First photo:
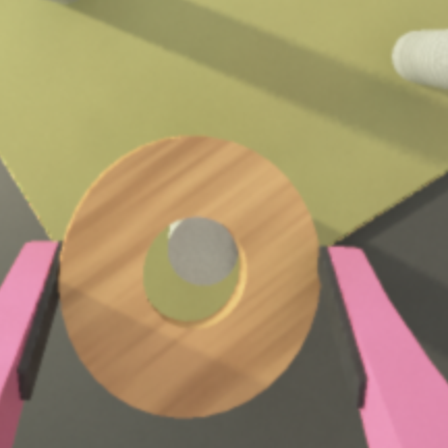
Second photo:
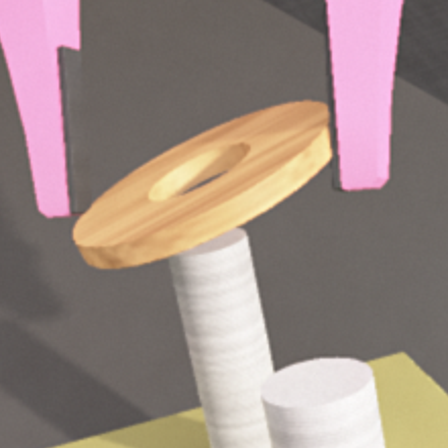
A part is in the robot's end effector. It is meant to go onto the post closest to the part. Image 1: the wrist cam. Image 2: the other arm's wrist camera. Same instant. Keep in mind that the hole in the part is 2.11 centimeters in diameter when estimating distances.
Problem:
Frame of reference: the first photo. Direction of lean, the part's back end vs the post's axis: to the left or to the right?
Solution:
right
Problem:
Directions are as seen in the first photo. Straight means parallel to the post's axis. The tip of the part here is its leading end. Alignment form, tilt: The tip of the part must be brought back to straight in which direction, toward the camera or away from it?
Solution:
The tip must be brought back 6.7° toward the camera.
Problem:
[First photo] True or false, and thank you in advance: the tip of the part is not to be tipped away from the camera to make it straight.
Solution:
True
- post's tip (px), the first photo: (203, 249)
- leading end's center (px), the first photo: (190, 266)
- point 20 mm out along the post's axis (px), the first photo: (204, 286)
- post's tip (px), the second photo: (206, 241)
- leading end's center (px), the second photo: (210, 193)
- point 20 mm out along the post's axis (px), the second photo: (184, 138)
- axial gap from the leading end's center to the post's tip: 9.0 mm
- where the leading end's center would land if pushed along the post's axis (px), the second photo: (219, 239)
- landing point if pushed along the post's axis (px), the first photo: (190, 251)
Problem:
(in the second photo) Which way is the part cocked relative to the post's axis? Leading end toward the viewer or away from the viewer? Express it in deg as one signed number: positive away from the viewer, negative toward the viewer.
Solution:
1.1
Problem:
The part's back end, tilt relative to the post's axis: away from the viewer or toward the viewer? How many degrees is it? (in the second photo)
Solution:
1.1° toward
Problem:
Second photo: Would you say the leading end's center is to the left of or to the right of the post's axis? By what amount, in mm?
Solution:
2.6 mm right
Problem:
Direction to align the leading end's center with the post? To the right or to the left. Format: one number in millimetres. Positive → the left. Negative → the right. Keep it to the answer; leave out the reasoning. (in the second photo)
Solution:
2.6
